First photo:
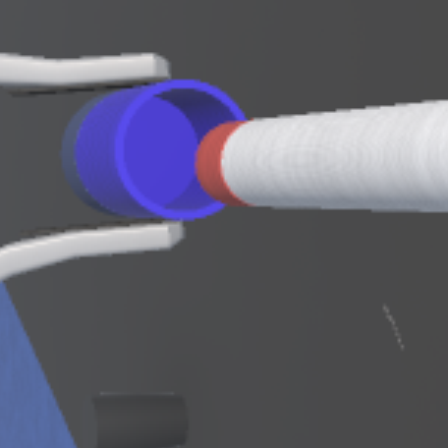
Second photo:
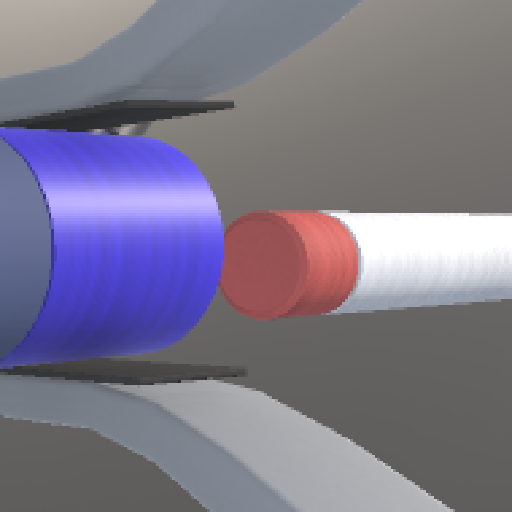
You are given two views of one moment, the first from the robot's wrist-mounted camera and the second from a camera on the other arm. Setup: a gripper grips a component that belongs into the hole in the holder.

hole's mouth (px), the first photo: [185, 149]
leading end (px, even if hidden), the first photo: [234, 163]
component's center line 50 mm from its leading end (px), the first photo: [353, 159]
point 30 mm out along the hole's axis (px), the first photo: [241, 145]
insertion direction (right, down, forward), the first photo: [-0.49, 0.03, 0.87]
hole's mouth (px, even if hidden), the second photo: [131, 244]
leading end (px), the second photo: [256, 265]
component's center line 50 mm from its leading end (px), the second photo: [442, 258]
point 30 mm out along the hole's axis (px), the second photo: [276, 242]
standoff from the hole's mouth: 25.5 mm
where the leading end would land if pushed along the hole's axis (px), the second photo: [131, 270]
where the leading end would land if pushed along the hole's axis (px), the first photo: [187, 165]

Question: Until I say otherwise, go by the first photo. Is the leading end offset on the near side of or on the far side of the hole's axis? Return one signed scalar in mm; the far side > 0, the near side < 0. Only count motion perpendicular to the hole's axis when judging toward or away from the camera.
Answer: 0.3
